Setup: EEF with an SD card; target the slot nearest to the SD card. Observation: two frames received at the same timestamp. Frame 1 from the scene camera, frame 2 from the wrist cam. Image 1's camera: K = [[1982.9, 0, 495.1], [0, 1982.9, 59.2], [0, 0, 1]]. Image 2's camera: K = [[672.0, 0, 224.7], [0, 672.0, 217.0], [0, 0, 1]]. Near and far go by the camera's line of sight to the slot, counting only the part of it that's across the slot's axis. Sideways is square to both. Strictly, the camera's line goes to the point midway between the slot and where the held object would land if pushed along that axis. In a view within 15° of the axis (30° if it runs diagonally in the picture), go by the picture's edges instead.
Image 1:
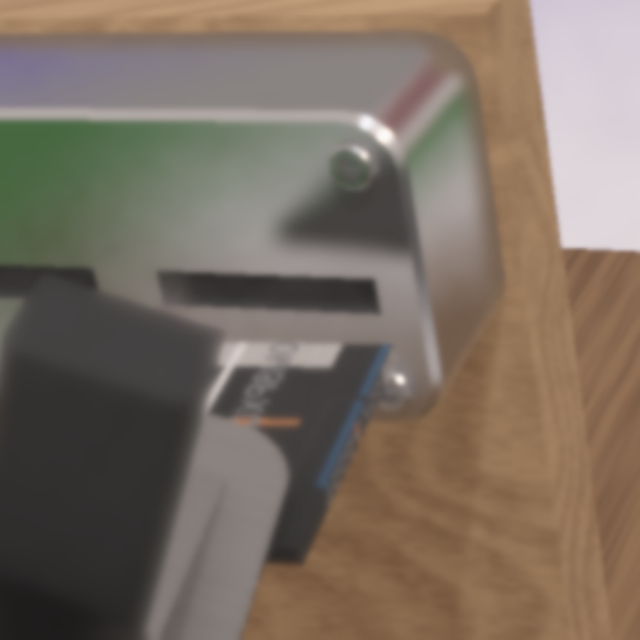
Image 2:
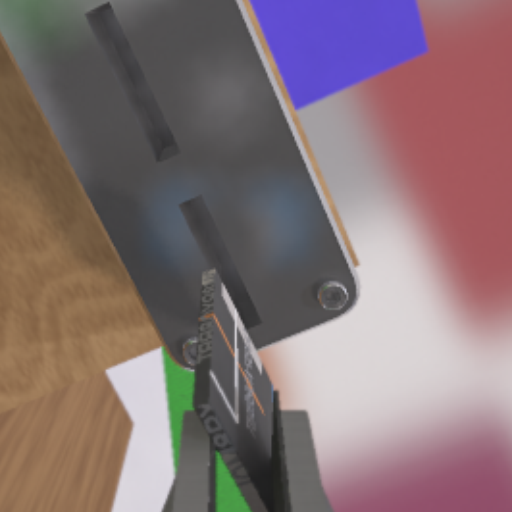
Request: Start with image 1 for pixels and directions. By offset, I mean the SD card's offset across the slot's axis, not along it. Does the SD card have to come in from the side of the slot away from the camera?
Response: No
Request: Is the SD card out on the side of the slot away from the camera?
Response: No
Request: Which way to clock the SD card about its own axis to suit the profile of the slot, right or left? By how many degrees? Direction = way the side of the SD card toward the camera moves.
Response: left, 0.8°
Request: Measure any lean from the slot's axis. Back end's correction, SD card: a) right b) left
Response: b
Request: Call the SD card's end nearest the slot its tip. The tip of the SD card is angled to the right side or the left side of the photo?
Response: It is angled to the left side.
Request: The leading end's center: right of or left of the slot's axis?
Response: right
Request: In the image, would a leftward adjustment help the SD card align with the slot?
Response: Yes
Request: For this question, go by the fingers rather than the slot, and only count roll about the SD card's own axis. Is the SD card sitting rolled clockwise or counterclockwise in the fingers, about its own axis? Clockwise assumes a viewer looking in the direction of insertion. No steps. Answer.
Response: counterclockwise
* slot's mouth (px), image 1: [266, 292]
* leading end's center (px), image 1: [283, 350]
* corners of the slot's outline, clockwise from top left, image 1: [156, 270], [375, 278], [381, 314], [163, 305]
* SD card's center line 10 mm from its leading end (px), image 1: [251, 407]
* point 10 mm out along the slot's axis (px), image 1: [227, 338]
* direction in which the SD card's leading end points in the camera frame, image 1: [0.21, -0.42, 0.88]
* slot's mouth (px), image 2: [221, 265]
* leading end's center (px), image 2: [239, 330]
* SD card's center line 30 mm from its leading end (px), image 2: [242, 467]
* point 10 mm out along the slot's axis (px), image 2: [221, 288]
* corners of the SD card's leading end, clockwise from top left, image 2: [202, 271], [215, 267], [273, 384], [261, 388]
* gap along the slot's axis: 11.9 mm
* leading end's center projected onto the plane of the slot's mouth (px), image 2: [237, 300]
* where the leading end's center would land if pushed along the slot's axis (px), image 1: [327, 295]
